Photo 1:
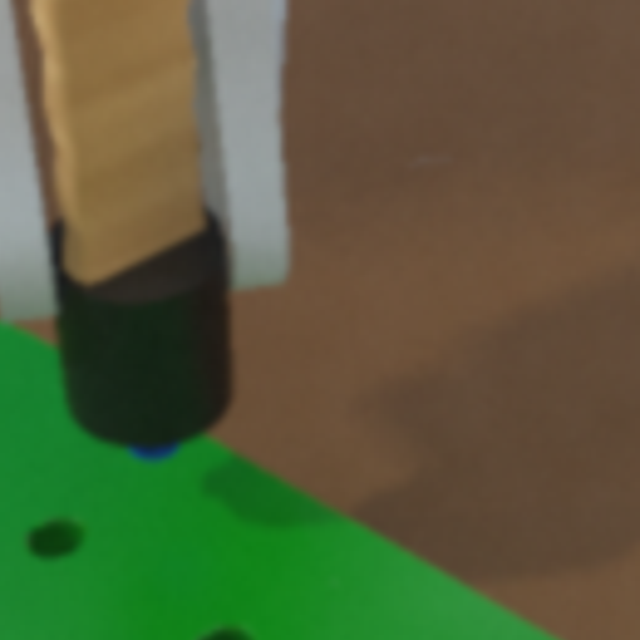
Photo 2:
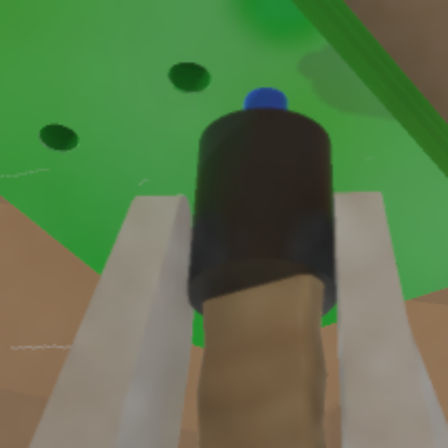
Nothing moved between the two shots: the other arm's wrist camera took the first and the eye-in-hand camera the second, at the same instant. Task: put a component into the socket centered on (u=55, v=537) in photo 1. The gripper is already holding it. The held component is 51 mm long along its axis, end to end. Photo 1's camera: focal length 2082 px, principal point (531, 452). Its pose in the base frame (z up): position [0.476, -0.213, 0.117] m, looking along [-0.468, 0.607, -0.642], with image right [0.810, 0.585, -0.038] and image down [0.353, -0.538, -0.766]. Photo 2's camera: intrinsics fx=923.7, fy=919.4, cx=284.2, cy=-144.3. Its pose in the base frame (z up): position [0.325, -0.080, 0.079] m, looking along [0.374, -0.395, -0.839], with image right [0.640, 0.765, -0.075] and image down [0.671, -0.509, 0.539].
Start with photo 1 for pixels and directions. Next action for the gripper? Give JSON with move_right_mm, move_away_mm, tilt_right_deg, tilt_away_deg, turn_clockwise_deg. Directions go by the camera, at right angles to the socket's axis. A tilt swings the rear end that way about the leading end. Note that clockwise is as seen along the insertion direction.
{"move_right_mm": -9.0, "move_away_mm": -2.6, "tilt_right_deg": -4, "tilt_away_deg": 7, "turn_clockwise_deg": 0}
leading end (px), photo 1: (154, 441)
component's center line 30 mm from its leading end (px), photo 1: (125, 129)
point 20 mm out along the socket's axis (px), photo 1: (4, 331)
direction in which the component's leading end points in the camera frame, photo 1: [-0.06, 0.70, 0.71]
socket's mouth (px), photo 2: (189, 78)
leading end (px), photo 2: (266, 99)
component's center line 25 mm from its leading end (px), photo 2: (261, 358)
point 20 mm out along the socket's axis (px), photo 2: (153, 241)
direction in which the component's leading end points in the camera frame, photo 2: [0.00, -0.63, 0.78]
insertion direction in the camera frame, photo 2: [0.07, -0.54, 0.84]
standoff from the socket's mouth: 5 mm
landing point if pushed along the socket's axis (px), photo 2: (270, 62)
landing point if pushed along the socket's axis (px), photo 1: (164, 491)
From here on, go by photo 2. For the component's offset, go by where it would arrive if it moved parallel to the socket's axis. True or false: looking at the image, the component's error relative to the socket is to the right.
True
